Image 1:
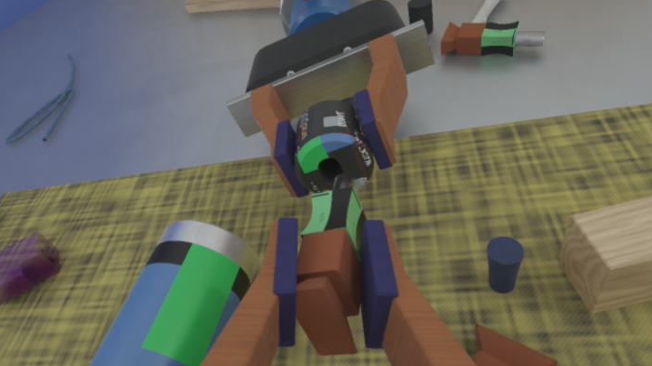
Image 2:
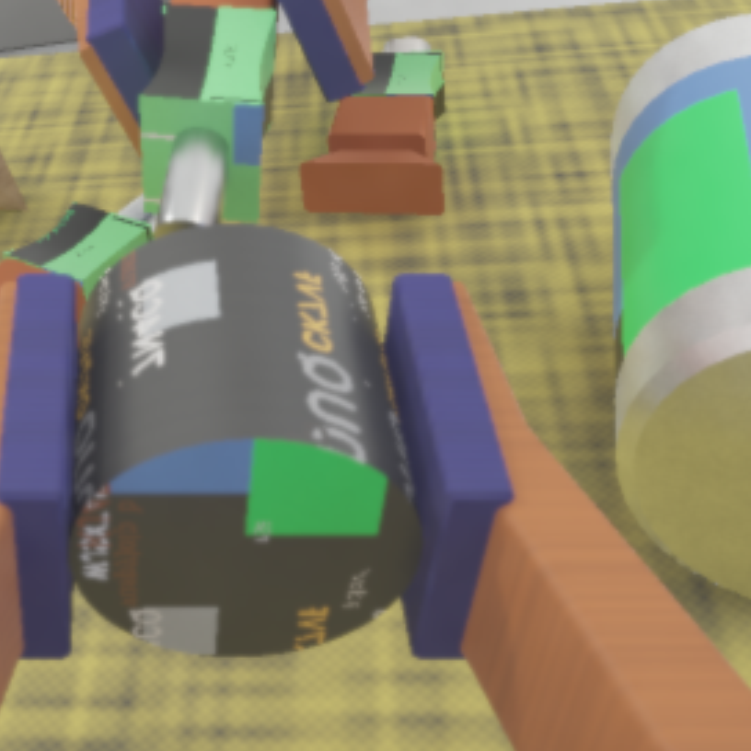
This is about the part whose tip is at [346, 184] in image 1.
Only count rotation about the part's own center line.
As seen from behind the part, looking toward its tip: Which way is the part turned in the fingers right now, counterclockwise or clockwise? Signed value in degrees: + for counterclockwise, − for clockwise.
24
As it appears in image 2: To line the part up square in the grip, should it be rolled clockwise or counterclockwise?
counterclockwise
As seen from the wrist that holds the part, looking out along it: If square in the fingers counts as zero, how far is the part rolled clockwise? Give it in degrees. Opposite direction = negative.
-24
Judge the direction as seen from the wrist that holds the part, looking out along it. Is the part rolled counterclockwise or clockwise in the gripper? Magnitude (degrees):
counterclockwise, 24°
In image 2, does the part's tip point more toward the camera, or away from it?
toward
